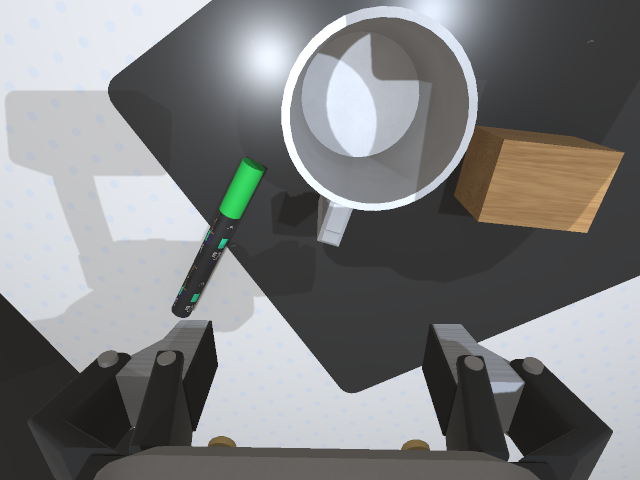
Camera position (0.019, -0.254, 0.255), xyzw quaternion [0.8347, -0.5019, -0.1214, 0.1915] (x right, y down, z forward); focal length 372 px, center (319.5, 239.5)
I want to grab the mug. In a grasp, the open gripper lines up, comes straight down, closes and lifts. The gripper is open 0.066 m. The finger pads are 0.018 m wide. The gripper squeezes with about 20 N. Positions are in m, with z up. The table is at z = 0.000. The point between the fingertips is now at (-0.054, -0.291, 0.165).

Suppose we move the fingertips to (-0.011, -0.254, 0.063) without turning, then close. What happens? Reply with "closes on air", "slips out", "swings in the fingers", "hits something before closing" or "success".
success
